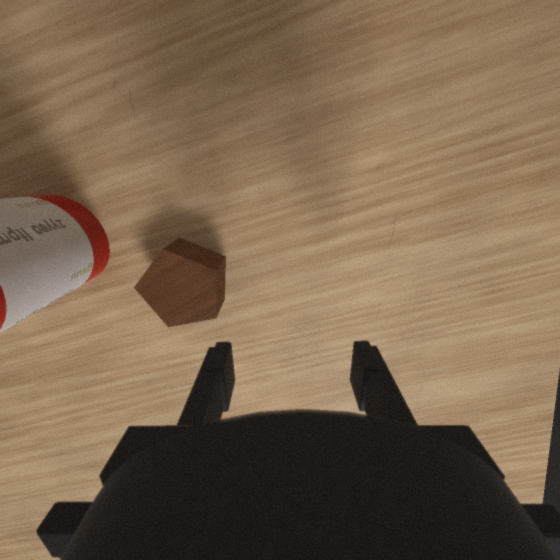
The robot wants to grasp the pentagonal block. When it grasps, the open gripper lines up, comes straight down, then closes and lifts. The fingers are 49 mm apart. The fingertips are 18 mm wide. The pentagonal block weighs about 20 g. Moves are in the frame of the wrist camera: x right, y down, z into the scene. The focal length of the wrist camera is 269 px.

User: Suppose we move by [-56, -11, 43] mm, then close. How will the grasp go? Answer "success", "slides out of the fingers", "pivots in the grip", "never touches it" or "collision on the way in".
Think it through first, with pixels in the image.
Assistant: Open fingertips: [149, 319] and [233, 318]
Their height above the table: 18 mm
Way in: clear.
The fingers overlap it by 6 mm from their tips.
Width at the pads: 34 mm
Once gripped, the pads press on it about 20° from head-on.
Weight: about 20 g
Center of mass: [187, 283], 17 mm horizontally from the middle of where it's gripped
The pads can hold that.
Answer: success

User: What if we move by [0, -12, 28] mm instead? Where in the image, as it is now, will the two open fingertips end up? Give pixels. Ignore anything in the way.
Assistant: [242, 322] and [336, 321]

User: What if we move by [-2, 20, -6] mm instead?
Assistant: [226, 417] and [349, 417]

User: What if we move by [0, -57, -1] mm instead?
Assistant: [233, 224] and [351, 222]

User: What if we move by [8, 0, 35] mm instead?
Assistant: [259, 342] and [348, 341]

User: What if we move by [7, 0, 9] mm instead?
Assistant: [252, 355] and [361, 354]

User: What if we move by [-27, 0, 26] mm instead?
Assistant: [189, 346] and [284, 345]

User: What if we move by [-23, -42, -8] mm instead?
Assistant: [170, 260] and [296, 258]
